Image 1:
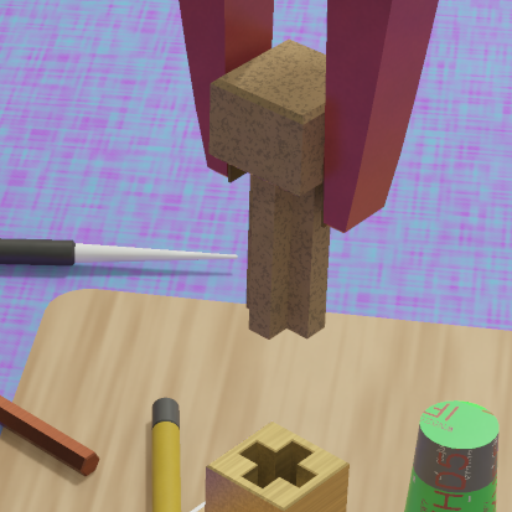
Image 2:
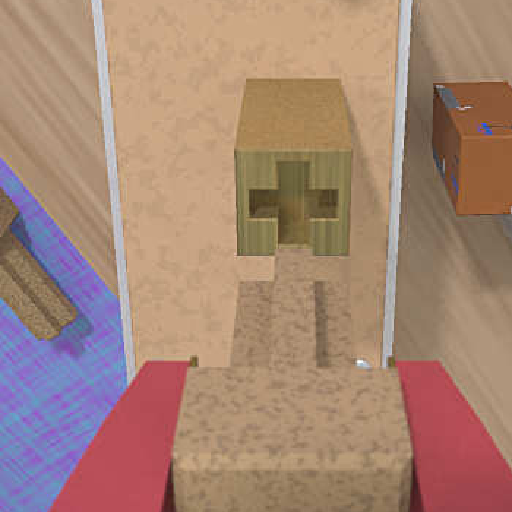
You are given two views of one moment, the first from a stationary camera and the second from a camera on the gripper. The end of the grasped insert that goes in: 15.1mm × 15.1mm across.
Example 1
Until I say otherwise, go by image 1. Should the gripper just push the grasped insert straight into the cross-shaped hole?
Yes. It's lined up and straight, so guide it straight in.
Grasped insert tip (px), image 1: (284,320)
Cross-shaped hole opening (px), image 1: (277,463)
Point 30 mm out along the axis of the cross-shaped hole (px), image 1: (283,340)
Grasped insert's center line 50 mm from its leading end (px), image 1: (294,89)
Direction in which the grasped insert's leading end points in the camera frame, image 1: [0.03, 0.80, 0.59]
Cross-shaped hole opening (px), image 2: (293,204)
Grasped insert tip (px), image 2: (293,294)
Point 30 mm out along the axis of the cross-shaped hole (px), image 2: (293,280)
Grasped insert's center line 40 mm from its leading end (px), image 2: (292,468)
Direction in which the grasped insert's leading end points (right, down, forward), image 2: [0.00, -0.46, 0.89]
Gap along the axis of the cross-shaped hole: 35 mm
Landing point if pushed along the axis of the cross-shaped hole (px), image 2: (293,204)
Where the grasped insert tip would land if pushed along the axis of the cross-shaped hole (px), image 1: (278,463)
